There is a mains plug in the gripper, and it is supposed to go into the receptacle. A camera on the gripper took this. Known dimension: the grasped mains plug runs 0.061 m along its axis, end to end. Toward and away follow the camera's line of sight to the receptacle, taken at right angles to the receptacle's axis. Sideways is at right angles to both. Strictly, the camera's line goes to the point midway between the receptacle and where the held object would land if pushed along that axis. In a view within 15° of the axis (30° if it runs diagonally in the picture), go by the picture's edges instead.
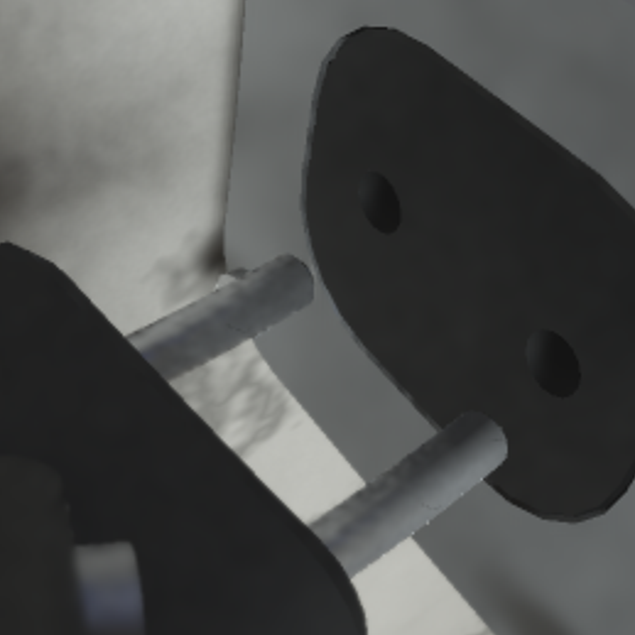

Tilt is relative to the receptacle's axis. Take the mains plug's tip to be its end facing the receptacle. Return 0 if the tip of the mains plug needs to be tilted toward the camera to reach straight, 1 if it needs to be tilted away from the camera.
0
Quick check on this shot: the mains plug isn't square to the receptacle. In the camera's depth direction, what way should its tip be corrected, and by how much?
Toward the camera, 5°
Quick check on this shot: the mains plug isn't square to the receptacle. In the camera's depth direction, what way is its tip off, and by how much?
Away from the camera, 5°
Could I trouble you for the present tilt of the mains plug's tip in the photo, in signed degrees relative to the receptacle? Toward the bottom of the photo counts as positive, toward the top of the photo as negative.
-5°
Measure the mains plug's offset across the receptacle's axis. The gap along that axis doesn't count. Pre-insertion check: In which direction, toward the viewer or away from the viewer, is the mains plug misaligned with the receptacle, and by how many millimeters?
Away from the viewer, 3.4 mm
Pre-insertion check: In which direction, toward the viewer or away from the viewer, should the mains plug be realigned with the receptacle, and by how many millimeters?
Toward the viewer, 3.4 mm
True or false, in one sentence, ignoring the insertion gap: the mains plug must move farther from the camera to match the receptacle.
False, it must not move farther from the camera.
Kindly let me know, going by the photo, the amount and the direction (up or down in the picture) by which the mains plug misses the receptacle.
Down, 2.2 mm
